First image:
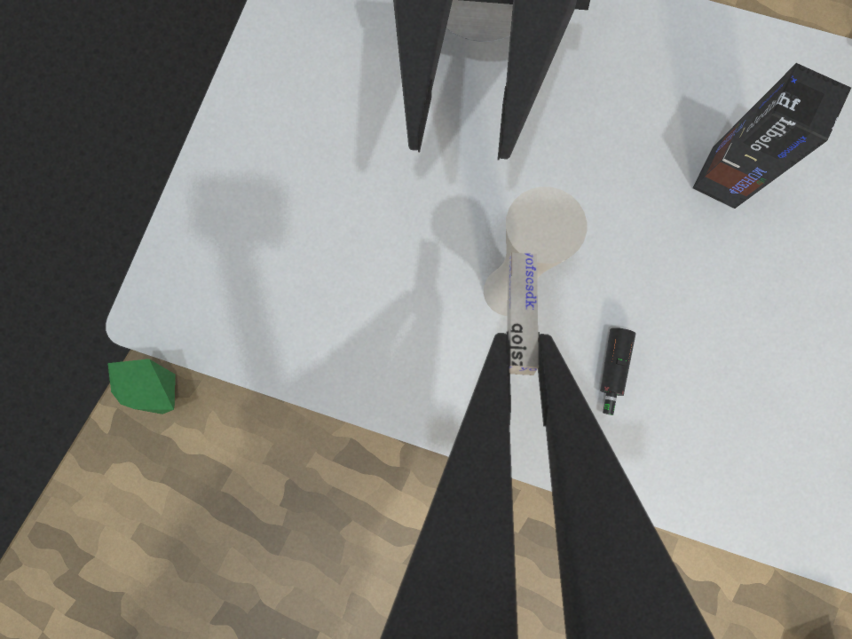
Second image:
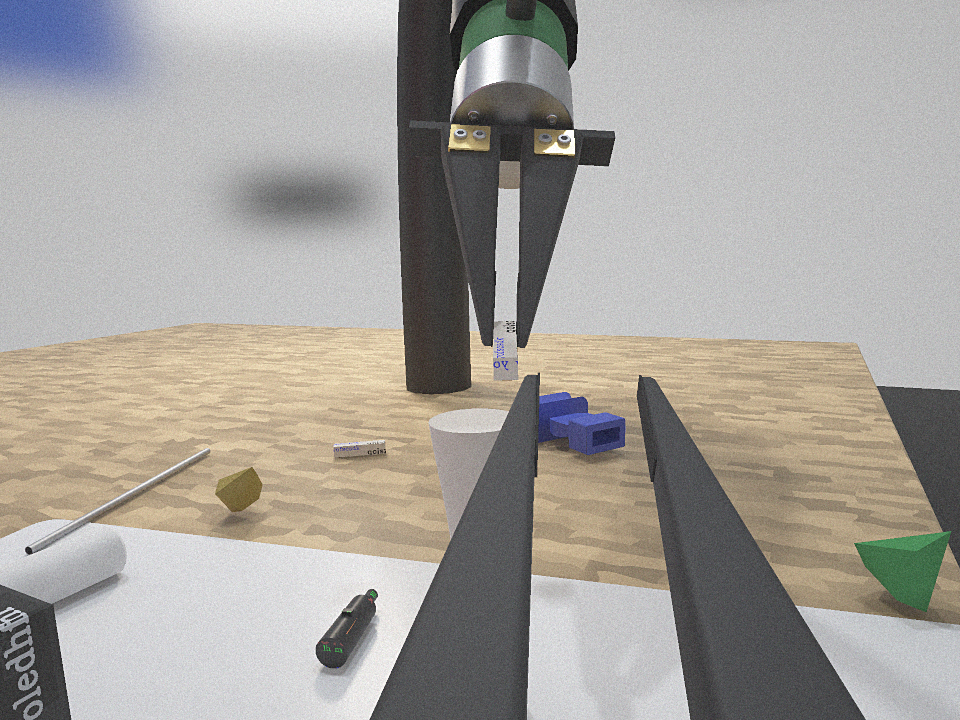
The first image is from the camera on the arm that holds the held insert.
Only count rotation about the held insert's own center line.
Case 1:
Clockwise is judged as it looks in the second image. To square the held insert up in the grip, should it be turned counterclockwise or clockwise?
Clockwise
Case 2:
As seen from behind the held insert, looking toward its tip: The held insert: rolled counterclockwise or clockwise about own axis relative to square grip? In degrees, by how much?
Clockwise, 5 deg
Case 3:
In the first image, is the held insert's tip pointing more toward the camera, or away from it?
Away
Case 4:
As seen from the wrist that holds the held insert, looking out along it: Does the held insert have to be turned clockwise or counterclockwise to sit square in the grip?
Counterclockwise
